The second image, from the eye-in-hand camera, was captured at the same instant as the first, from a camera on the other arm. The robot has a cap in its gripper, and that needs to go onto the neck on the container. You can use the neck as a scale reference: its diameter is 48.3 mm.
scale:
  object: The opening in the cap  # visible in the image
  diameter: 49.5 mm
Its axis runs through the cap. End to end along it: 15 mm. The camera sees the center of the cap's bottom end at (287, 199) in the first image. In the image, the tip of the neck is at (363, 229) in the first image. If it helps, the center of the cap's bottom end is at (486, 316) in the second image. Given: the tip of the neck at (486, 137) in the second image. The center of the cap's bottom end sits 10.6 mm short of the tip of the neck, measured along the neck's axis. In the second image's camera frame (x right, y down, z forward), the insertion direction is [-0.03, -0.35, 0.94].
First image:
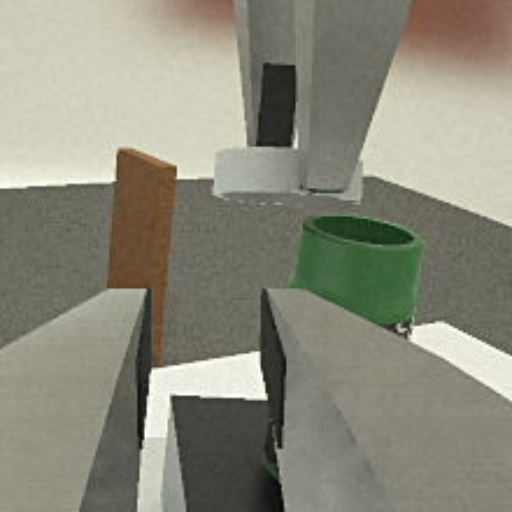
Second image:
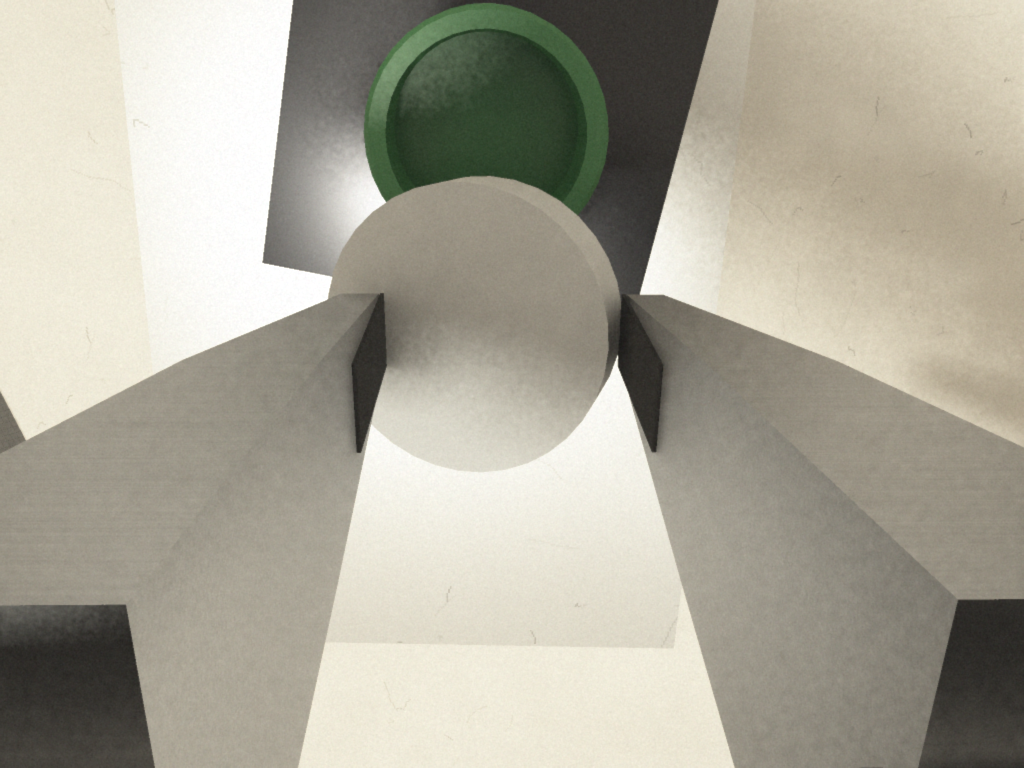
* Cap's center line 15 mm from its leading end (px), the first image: (289, 158)
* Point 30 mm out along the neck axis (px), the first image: (375, 153)
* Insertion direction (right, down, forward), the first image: [-0.11, 0.90, 0.41]
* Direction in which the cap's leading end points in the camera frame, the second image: [0.28, -0.29, 0.92]
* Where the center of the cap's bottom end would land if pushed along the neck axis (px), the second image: (486, 302)
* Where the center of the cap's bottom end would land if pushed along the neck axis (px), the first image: (283, 226)
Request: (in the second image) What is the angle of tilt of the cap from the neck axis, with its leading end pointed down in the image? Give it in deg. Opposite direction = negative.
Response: 3
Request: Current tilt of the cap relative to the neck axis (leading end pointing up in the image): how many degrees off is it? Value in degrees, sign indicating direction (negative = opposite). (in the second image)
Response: -3
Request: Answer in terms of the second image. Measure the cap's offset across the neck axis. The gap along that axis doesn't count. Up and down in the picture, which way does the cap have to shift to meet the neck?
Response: Up
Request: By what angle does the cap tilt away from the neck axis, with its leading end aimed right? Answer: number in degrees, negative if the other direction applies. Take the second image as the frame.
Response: 18
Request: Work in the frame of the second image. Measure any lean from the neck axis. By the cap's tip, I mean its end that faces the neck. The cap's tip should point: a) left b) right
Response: a
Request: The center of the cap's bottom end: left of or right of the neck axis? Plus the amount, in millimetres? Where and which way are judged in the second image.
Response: 0 mm
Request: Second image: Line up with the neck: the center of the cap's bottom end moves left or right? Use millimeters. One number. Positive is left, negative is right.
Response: 0
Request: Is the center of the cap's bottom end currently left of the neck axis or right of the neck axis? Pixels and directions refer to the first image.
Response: Left
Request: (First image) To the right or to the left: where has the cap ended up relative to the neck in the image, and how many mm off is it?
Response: To the left, 30 mm
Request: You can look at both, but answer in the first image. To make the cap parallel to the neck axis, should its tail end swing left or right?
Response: Right
